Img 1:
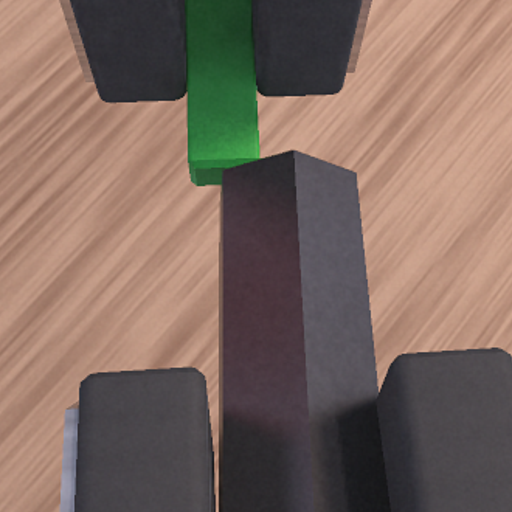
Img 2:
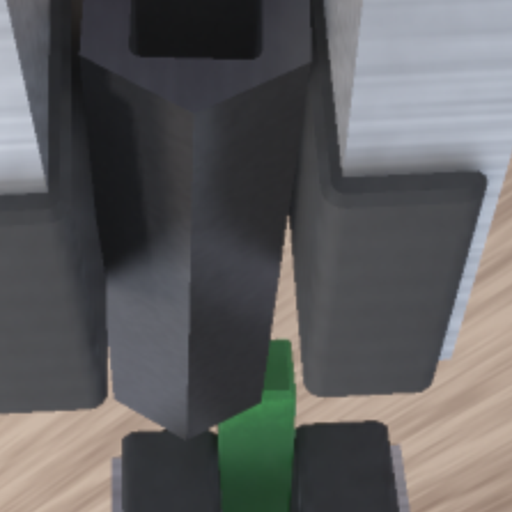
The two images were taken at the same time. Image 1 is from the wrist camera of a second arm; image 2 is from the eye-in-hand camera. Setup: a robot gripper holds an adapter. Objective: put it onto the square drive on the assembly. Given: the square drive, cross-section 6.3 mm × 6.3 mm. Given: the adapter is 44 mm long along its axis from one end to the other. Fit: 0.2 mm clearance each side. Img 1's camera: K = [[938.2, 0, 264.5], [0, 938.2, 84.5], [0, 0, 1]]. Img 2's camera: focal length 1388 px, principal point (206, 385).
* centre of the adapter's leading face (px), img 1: (285, 188)
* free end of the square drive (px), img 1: (224, 176)
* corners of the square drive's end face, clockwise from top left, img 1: (193, 168), (254, 165), (253, 184), (196, 186)
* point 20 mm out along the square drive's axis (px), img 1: (233, 409)
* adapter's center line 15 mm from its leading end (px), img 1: (293, 351)
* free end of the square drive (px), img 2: (255, 365)
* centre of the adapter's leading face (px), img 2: (188, 364)
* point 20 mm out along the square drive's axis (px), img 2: (257, 186)
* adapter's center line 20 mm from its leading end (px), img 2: (191, 238)
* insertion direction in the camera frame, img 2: [0.02, 0.61, 0.79]
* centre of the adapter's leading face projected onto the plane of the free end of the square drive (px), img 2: (189, 376)
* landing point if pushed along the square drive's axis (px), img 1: (284, 171)

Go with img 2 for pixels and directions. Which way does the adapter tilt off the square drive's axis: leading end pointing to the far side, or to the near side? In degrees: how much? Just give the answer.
13.9° to the far side

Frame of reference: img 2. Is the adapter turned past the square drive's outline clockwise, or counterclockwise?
clockwise

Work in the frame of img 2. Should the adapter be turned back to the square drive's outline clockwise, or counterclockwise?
counterclockwise

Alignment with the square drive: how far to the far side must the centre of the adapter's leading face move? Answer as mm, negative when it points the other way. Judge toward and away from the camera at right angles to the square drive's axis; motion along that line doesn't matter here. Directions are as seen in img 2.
1.0

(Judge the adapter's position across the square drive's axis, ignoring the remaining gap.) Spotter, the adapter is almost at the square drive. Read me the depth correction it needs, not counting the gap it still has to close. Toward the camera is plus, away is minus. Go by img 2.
-1.0 mm

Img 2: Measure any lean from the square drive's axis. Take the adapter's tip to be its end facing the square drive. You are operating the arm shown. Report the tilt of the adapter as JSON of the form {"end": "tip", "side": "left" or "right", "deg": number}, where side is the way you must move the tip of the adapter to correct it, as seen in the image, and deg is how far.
{"end": "tip", "side": "right", "deg": 2.2}

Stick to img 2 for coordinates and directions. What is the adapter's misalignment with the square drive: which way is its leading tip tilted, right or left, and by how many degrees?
Left, 2.2 degrees
